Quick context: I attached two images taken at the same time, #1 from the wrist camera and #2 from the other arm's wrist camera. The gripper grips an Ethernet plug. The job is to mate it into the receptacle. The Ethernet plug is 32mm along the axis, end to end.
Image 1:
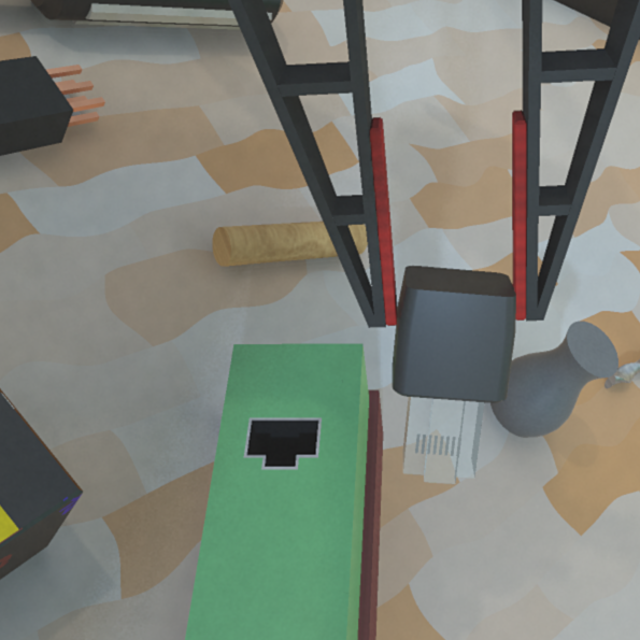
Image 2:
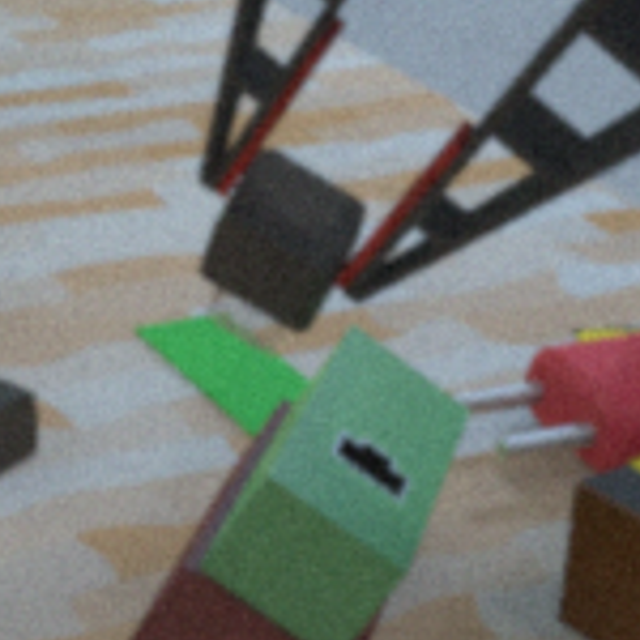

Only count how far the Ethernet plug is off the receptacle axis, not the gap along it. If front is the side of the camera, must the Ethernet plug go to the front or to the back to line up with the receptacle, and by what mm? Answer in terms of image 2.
To the front, 6.1 mm.
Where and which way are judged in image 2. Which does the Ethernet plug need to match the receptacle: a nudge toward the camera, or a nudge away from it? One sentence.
It needs a nudge toward the camera.
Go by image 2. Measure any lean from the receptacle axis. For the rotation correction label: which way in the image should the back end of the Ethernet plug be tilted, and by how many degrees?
Right, 4.4°
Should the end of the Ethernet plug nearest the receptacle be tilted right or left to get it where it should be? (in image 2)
left
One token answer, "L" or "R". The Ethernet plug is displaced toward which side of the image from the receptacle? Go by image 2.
L
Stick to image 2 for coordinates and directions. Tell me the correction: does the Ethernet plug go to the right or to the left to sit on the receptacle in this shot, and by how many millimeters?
To the right, 27.1 millimeters
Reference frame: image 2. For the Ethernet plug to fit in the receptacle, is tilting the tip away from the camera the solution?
No
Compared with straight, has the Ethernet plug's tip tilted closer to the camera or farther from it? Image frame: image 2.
Farther from the camera.
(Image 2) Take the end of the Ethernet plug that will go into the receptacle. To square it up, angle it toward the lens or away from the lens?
Toward the lens
